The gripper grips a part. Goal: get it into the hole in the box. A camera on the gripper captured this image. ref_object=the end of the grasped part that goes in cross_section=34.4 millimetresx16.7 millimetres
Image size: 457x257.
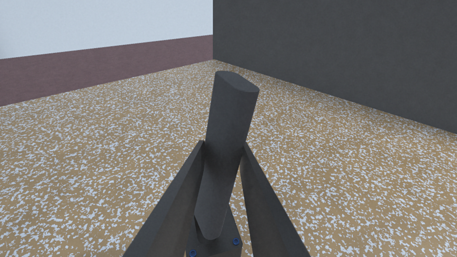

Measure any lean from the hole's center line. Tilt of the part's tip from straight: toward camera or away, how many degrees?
Toward, 2°
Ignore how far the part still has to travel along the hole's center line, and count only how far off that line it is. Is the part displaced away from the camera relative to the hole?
No
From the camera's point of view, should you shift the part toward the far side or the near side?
The far side
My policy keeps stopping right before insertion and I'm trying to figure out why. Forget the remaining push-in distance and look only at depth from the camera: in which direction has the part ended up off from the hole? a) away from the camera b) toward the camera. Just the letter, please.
b
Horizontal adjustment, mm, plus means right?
-2 mm
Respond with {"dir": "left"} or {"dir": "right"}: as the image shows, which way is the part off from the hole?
{"dir": "right"}
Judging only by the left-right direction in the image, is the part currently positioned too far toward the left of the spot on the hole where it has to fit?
No
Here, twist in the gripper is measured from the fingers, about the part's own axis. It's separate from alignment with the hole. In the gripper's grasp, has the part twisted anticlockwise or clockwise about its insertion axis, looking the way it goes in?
Anticlockwise
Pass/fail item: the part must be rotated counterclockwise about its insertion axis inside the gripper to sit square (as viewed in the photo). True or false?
False
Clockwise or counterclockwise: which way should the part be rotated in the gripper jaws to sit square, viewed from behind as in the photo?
Clockwise
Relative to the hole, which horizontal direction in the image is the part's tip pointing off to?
Left
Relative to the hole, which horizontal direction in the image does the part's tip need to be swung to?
Right
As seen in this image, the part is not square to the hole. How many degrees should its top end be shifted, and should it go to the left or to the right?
8 degrees, to the left
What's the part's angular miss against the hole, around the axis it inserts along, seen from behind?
11 degrees counterclockwise
